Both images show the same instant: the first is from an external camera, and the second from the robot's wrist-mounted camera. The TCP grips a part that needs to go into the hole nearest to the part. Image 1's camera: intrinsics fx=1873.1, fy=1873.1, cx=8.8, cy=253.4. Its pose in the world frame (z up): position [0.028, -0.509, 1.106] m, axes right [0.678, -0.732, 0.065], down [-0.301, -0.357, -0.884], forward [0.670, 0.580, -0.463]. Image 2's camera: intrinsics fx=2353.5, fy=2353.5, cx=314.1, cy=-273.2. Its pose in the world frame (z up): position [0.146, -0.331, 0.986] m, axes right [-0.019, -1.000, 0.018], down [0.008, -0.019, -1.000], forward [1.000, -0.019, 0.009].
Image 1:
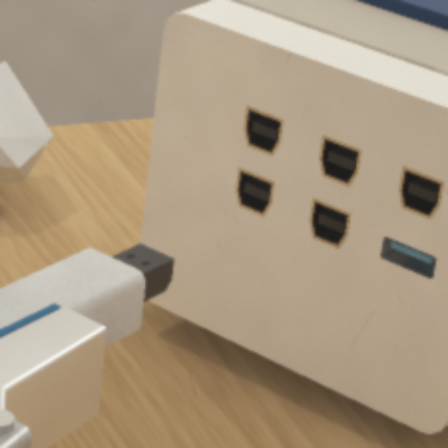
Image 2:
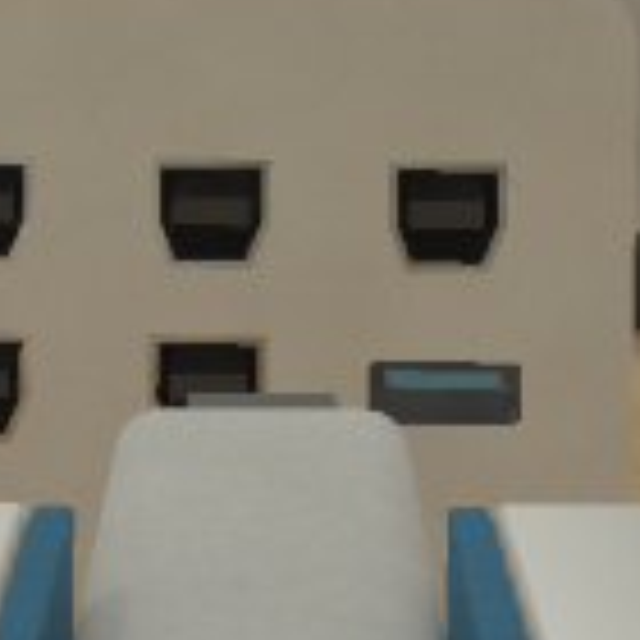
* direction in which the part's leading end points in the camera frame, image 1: [0.68, -0.30, 0.67]
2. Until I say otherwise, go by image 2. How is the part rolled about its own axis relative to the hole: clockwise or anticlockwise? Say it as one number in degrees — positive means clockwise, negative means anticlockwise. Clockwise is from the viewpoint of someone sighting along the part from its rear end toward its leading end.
-0.5
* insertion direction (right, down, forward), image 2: [-0.02, 0.01, 1.00]
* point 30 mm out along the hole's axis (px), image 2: (200, 298)
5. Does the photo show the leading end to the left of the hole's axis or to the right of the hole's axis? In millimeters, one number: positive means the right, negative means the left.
4.4
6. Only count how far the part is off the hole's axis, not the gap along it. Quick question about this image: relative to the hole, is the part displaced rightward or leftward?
It's displaced rightward.
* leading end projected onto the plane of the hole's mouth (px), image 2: (264, 216)
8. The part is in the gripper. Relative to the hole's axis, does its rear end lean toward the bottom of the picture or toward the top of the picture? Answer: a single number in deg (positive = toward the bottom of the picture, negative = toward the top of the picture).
0.0
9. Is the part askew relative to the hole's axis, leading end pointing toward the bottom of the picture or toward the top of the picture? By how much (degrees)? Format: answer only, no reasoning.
0.0 degrees
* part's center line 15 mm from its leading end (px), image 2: (260, 553)
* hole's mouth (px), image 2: (210, 213)
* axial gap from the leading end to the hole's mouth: 66.1 mm
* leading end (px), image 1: (156, 268)
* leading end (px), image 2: (261, 458)
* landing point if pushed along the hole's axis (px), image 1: (356, 169)
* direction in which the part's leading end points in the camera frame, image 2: [-0.02, 0.01, 1.00]
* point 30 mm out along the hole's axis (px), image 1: (253, 203)
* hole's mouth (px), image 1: (339, 162)
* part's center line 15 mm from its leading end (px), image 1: (103, 294)
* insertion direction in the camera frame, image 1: [0.68, -0.30, 0.67]
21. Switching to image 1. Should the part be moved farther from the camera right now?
Yes
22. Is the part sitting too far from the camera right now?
No
